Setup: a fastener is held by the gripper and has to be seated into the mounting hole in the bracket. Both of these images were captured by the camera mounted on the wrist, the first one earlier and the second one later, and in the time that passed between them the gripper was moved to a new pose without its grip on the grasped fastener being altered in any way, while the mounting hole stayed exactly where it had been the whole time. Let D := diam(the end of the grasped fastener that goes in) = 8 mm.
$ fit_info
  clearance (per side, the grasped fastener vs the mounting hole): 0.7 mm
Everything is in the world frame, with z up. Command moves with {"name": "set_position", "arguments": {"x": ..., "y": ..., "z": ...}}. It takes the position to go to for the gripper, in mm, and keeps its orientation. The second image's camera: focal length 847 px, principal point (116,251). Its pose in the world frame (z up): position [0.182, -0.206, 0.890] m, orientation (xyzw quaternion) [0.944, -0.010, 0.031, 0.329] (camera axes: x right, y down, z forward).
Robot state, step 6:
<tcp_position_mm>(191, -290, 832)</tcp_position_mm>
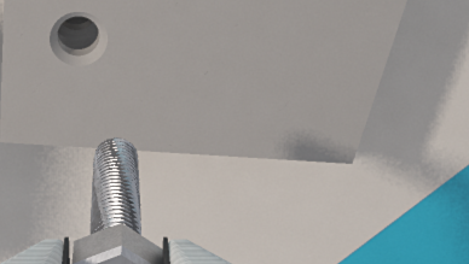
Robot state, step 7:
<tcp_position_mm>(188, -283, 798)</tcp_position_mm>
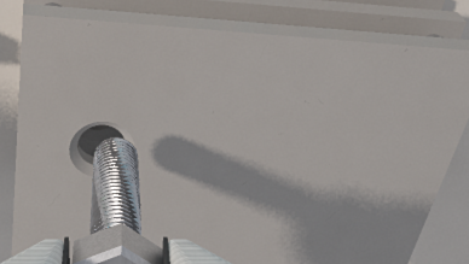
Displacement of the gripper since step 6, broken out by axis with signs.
(-3, 7, -34)
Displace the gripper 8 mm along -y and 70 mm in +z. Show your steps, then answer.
Now at (188, -283, 798)
Move by (0, -8, 70)
x: 188 + 0 = 188
y: -283 - 8 = -291
z: 798 + 70 = 868
So: {"name": "set_position", "arguments": {"x": 188, "y": -291, "z": 868}}
